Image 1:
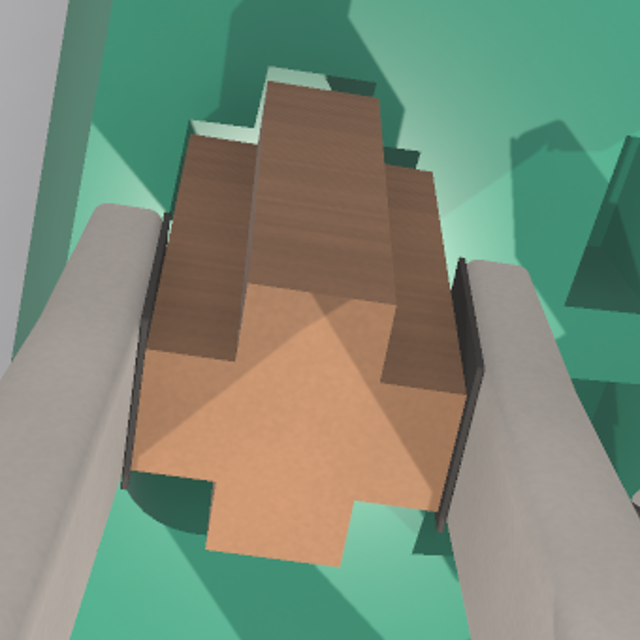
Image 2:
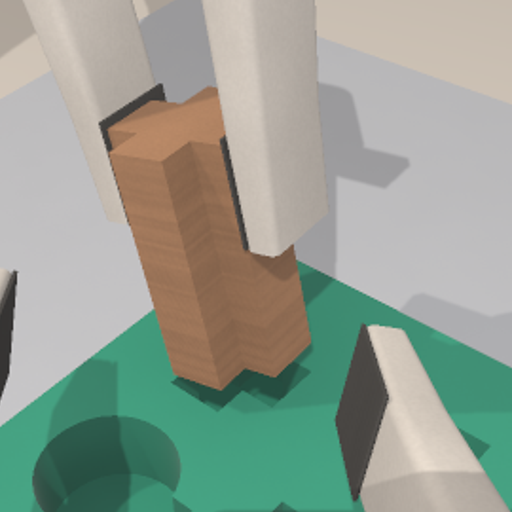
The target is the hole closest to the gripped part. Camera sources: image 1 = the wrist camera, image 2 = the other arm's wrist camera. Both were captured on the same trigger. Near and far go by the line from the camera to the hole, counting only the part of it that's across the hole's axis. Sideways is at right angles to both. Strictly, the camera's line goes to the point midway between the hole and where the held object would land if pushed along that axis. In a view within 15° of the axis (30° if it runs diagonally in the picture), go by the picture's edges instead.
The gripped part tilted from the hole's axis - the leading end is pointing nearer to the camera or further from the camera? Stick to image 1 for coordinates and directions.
further
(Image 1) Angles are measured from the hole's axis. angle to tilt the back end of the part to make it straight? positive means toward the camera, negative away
-8°
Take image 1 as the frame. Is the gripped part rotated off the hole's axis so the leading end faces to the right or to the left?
right
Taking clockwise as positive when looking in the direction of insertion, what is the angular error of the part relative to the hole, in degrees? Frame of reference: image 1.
-4°
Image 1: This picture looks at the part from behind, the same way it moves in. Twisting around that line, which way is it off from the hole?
Counterclockwise.
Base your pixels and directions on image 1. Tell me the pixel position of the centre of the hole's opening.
(295, 185)
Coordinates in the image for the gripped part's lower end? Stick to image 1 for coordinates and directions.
(303, 202)
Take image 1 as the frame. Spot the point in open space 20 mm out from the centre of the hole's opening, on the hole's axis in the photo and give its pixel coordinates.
(325, 255)
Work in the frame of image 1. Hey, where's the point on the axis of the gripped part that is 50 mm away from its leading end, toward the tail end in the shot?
(297, 392)
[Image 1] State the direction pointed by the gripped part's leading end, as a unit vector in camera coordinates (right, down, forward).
[-0.01, -0.50, 0.87]
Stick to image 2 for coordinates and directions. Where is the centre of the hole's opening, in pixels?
(239, 358)
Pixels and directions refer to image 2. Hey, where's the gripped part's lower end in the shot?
(238, 343)
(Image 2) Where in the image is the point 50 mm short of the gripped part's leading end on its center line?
(194, 157)
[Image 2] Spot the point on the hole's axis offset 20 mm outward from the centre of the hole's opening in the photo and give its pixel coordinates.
(236, 298)
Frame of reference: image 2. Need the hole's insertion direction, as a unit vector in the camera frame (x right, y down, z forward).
[0.05, 0.69, 0.72]
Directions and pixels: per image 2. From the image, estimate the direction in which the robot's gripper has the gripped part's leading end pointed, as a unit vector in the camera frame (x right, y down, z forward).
[0.21, 0.78, 0.59]
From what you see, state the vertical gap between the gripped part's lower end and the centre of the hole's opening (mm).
5.3 mm
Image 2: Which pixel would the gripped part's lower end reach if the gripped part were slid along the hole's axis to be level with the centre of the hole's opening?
(239, 358)
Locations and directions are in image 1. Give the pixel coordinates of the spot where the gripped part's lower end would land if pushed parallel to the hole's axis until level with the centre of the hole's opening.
(296, 185)
